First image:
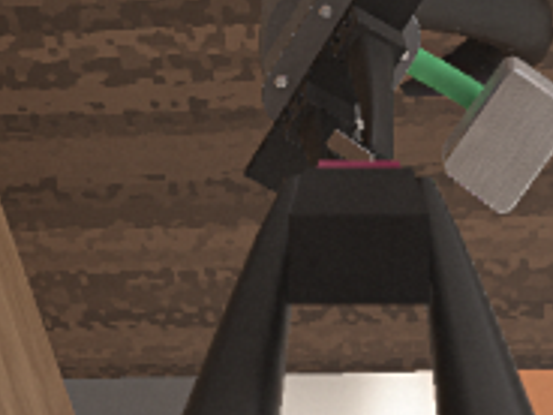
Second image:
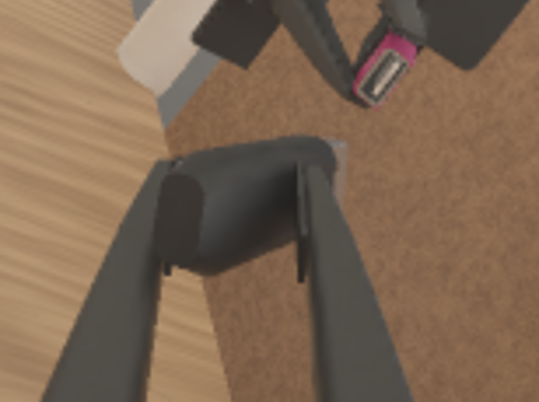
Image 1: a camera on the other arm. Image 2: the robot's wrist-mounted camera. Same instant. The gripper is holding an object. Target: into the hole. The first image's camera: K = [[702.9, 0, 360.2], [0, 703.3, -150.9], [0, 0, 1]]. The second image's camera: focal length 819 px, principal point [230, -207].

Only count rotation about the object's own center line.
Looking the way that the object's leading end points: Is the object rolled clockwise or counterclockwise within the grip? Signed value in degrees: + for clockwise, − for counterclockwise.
7
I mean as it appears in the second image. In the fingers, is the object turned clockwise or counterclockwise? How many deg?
clockwise, 7°
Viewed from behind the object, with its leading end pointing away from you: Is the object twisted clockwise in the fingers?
yes
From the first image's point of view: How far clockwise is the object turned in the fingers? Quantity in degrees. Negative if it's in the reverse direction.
-7
